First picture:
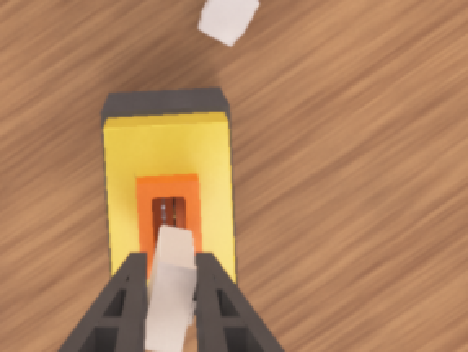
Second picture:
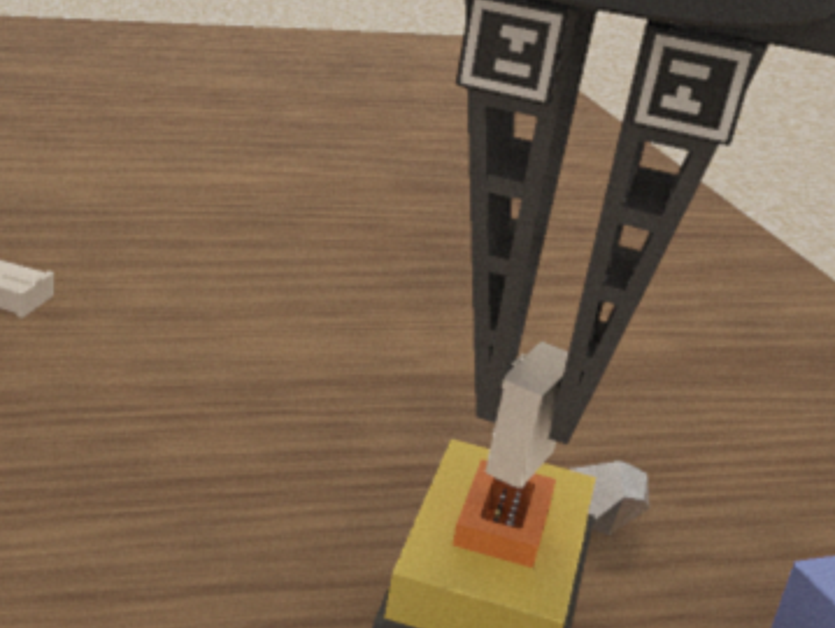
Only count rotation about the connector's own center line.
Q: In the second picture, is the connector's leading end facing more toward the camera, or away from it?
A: away
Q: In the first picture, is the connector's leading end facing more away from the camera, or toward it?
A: away
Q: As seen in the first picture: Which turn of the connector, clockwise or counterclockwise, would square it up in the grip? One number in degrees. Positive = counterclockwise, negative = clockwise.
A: 12
